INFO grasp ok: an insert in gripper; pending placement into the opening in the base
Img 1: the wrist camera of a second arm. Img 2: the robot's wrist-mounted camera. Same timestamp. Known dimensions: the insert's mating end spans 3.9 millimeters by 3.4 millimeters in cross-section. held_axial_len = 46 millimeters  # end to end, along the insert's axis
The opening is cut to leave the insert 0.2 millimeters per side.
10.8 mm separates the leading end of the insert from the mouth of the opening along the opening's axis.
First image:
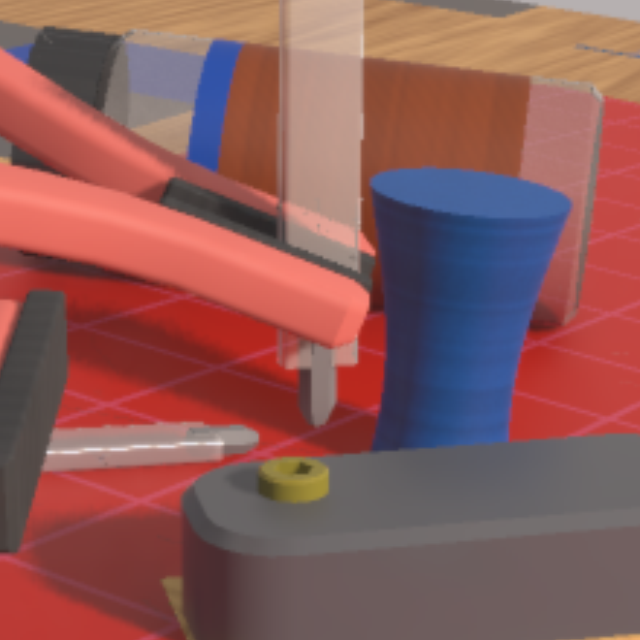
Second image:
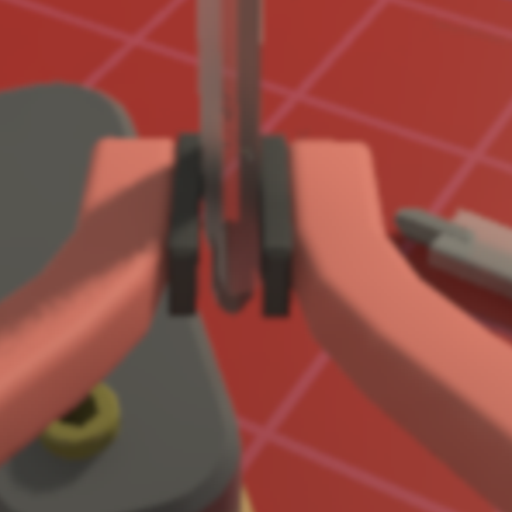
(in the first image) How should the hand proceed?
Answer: Move the insert 2.4 mm to the left and 15.0 mm away from the viewer. Then guide it straight in.
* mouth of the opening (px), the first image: (293, 468)
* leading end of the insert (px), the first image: (316, 422)
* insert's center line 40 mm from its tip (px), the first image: (321, 34)
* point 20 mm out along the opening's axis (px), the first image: (294, 293)
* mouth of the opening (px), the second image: (76, 409)
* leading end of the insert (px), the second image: (232, 307)
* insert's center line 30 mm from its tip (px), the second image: (229, 55)
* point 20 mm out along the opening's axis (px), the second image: (56, 267)
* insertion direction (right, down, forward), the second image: [0.01, 0.70, 0.72]
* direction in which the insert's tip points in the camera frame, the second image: [0.00, 0.70, 0.72]
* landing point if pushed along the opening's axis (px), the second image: (234, 380)
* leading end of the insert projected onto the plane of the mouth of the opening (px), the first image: (315, 520)
